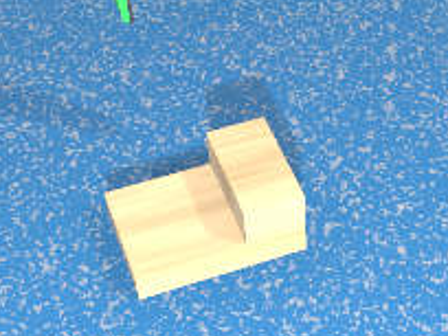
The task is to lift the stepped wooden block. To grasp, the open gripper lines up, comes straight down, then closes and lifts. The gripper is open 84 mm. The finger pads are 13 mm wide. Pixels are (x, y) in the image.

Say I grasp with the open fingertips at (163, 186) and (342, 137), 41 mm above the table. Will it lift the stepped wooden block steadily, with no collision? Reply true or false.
false
